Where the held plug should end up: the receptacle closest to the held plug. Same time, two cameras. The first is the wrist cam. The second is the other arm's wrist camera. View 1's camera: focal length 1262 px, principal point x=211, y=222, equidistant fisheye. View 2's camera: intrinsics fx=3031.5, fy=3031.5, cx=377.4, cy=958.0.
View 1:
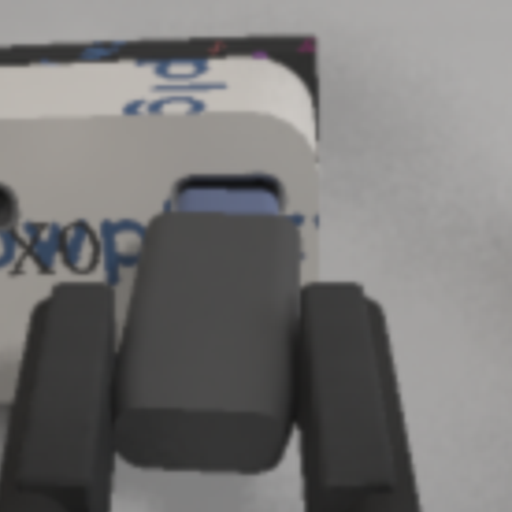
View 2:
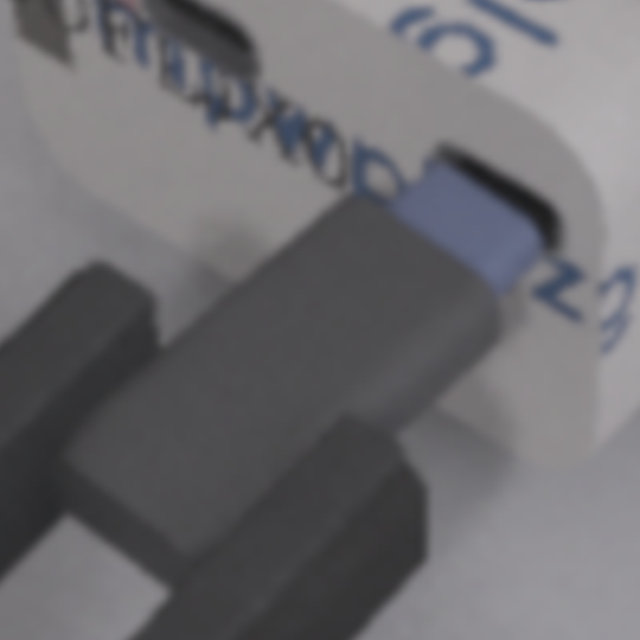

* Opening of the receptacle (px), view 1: x=228, y=200
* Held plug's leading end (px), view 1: x=227, y=208
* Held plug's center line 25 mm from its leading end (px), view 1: x=215, y=309
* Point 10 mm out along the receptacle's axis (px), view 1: x=226, y=237
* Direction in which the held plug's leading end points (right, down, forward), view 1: [0.07, -0.50, 0.86]
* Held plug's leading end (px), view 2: x=485, y=213
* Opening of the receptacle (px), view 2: x=498, y=200
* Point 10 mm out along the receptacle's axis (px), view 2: x=433, y=263
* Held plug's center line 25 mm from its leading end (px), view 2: x=310, y=366
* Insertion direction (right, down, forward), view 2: [0.63, -0.68, 0.37]
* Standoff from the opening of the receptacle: 0.19 cm
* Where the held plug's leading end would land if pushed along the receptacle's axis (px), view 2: x=498, y=201
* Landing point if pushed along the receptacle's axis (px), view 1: x=227, y=201

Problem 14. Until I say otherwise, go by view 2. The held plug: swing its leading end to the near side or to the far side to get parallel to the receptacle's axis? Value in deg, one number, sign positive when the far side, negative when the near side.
0.5

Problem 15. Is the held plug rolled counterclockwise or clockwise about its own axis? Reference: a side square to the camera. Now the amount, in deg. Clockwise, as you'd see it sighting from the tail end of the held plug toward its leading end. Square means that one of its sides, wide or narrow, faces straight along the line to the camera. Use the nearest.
29.0 degrees counterclockwise

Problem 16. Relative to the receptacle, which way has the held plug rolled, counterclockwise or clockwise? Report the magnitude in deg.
2.8 degrees clockwise

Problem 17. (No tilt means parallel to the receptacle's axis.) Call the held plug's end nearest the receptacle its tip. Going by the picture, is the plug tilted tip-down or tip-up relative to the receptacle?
tip-down

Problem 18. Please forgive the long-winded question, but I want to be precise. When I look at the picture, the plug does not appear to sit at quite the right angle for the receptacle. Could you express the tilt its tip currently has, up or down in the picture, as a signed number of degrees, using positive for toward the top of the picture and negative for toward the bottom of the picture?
-2.2°

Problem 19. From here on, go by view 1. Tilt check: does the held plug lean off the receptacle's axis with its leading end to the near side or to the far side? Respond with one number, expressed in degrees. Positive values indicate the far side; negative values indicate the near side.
0.5
